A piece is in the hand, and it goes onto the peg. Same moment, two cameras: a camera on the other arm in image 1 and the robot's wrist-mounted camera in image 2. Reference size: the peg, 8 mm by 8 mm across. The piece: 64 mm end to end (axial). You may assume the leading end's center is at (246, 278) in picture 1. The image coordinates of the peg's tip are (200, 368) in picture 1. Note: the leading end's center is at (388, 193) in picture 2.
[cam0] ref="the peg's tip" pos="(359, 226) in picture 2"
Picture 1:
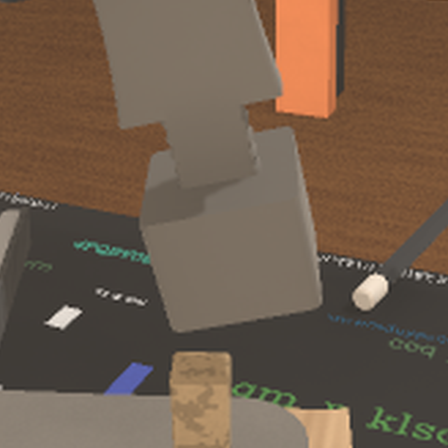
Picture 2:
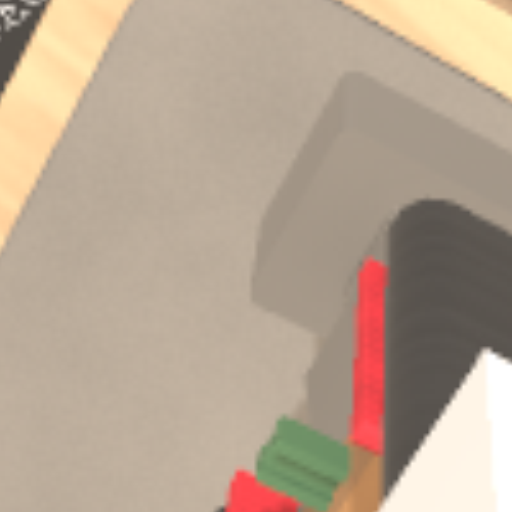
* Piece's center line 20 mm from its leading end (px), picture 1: (212, 146)
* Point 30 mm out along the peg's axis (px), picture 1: (194, 170)
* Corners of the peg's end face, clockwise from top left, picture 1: (174, 351), (230, 352), (227, 385), (169, 384)
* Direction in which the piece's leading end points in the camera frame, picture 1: [0.24, 0.87, 0.44]
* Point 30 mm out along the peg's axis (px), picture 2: (362, 288)
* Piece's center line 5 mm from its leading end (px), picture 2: (388, 213)
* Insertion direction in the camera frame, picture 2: [-0.05, -0.29, 0.95]
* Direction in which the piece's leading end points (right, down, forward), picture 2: [-0.02, -0.49, 0.87]
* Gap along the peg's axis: 14 mm
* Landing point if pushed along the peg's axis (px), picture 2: (386, 170)
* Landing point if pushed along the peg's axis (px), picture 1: (247, 366)
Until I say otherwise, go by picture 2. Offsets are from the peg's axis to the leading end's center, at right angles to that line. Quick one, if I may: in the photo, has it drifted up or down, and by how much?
Up, 6 mm
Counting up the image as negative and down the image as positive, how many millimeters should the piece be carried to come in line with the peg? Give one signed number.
+6 mm
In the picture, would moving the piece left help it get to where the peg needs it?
Yes
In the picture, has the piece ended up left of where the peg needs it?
No
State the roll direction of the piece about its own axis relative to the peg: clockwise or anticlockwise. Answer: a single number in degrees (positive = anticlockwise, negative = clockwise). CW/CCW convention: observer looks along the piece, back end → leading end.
1
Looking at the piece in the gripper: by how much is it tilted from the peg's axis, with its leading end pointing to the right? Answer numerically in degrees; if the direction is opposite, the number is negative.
2
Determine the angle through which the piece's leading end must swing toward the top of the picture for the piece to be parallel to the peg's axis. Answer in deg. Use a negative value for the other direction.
-12
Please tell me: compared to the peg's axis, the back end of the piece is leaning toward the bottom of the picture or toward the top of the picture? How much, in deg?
12 deg down
